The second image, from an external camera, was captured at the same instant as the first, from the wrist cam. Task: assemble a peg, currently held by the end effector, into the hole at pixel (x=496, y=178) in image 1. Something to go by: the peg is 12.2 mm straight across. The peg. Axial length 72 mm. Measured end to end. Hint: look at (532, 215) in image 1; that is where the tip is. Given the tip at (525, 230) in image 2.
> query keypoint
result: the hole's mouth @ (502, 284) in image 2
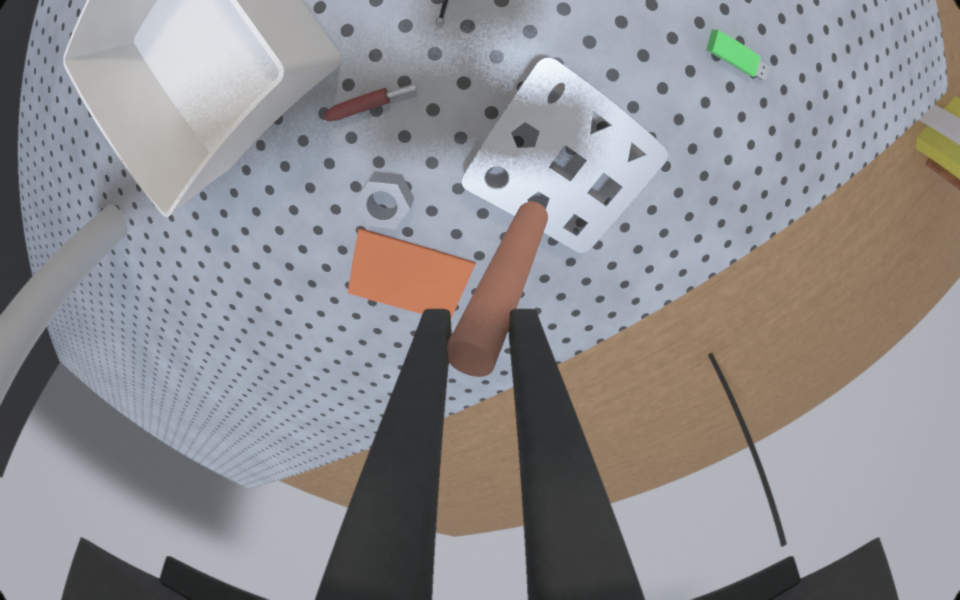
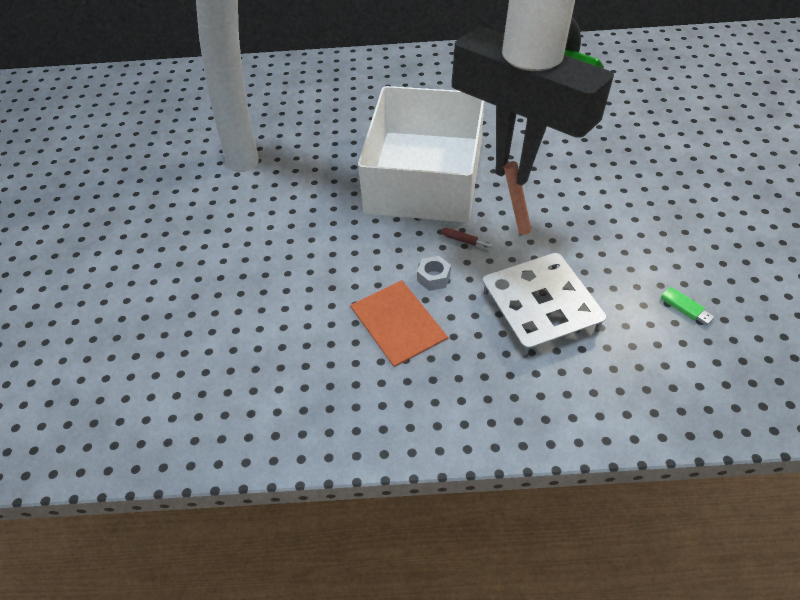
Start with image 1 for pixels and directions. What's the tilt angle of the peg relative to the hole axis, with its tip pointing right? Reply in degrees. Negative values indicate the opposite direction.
+18
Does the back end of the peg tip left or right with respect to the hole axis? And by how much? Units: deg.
18° left
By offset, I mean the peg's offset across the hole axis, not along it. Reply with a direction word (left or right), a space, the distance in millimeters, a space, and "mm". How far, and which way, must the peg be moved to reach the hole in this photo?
left 12.8 mm
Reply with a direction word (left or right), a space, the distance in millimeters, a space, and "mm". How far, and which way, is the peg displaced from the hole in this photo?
right 12.8 mm
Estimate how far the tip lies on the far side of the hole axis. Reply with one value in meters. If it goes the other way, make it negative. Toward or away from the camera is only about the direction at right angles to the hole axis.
-0.0102
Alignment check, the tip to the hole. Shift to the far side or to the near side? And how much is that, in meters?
0.0102 m to the far side
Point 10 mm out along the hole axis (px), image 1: (497, 184)
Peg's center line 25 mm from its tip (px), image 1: (517, 249)
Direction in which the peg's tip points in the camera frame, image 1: [0.31, -0.63, 0.71]
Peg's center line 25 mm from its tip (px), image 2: (520, 209)
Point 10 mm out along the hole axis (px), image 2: (502, 277)
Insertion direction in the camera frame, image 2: [0.05, 0.63, 0.78]
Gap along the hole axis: 0.0727 m
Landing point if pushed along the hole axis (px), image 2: (517, 281)
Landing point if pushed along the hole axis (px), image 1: (515, 157)
